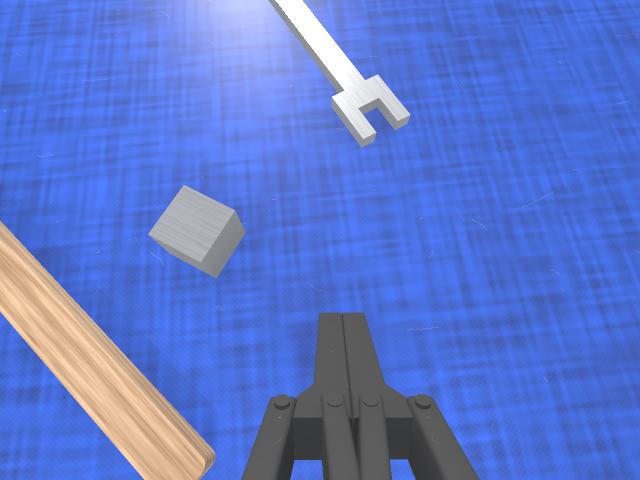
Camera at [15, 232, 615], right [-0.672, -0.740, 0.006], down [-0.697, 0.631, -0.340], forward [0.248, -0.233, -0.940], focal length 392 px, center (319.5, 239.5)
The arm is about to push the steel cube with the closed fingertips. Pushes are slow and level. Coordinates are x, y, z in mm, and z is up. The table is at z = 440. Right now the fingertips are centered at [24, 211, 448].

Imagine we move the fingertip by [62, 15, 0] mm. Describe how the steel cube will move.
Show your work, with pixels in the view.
The push goes from [341, 329] to [221, 247].
In the view, it goes mostly left.
The center of mass is at [200, 233]. Projected to the push's height, it's at [203, 237].
The push's line passes through the center of mass.
Pushing left, through the center of mass, slides it with almost no turn.
Answer: It slides along with almost no turn.

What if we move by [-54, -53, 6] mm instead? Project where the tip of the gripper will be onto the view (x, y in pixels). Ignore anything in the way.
[531, 339]

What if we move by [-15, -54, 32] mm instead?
[481, 249]

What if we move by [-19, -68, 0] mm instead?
[481, 257]

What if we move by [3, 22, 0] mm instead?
[297, 362]
